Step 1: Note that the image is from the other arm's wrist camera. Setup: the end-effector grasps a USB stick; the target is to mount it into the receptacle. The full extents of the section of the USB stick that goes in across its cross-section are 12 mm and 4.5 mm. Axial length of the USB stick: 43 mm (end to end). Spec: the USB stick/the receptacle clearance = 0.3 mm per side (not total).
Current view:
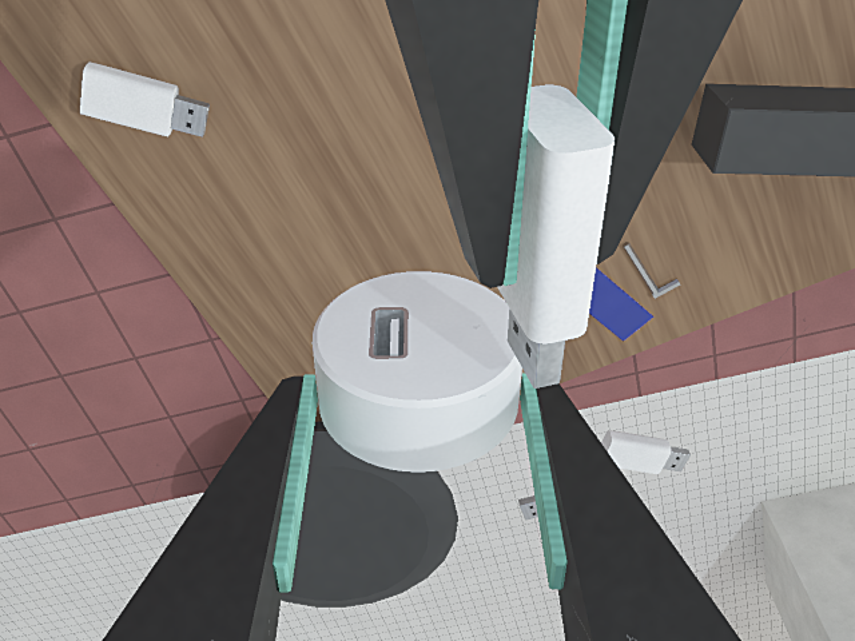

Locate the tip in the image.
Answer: (532, 362)
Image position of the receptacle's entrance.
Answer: (389, 332)
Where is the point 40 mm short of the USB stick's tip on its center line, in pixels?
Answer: (554, 140)
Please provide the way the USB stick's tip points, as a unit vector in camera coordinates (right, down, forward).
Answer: [0.01, 0.76, 0.65]
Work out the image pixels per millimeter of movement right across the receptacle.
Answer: 5.7
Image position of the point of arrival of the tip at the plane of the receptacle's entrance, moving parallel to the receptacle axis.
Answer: (531, 374)
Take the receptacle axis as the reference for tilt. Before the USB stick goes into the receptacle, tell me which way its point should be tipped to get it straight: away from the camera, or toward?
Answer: Toward
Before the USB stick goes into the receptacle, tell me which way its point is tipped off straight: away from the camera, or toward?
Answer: Away
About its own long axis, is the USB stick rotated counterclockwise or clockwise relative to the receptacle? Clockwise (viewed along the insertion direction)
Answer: counterclockwise
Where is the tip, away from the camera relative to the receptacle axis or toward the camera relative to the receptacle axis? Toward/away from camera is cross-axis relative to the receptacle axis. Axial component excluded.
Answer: toward
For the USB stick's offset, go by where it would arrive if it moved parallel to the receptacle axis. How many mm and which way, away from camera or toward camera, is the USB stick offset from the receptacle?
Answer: 9.7 mm toward the camera.
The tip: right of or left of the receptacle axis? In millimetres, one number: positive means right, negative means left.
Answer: 24.3
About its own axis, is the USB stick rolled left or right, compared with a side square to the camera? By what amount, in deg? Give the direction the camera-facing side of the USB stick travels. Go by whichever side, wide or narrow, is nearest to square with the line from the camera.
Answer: right, 26 degrees
